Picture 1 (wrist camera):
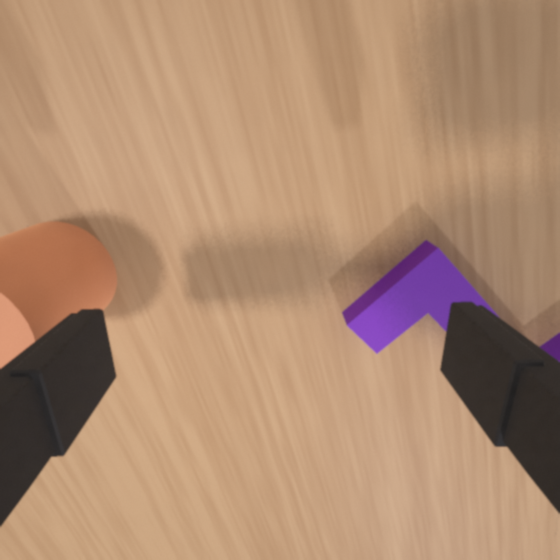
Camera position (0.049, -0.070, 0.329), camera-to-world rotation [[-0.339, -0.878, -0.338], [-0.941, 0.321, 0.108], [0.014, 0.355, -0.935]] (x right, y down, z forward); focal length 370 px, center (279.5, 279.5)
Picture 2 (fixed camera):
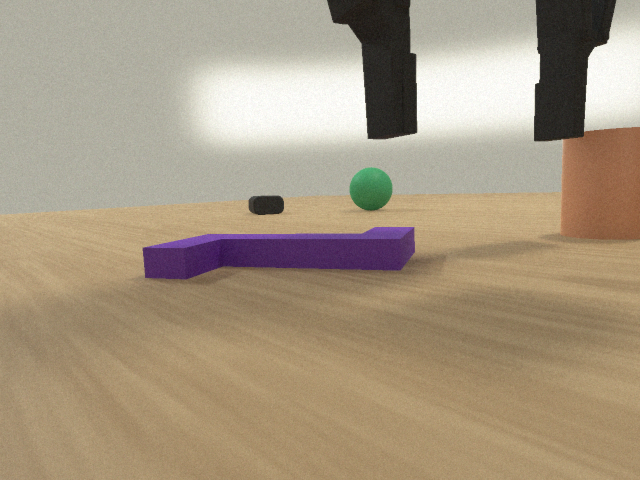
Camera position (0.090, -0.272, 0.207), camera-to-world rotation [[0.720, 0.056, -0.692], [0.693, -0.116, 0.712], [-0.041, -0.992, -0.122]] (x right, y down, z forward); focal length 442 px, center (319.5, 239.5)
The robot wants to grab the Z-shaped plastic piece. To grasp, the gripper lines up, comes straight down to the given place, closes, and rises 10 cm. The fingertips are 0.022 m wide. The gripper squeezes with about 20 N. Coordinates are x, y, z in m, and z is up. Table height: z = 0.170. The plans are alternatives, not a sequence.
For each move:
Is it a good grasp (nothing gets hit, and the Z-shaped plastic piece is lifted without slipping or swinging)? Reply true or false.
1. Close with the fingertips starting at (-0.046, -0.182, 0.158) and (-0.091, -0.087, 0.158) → false
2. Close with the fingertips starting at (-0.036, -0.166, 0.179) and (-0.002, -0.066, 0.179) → false
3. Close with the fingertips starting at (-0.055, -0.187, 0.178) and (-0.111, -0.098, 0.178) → true
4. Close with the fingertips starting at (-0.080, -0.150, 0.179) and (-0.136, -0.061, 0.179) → false
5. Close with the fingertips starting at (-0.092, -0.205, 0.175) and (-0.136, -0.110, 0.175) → true
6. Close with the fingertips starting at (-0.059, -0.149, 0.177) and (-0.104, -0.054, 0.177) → true
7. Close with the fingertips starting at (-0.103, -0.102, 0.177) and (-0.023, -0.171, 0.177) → true
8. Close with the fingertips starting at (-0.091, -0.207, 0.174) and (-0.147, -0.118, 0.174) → false
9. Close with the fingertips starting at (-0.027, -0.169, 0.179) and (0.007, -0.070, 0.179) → false
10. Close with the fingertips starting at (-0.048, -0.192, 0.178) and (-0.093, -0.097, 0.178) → true
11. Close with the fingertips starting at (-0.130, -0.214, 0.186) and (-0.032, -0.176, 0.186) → false
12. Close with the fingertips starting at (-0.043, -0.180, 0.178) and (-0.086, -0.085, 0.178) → true
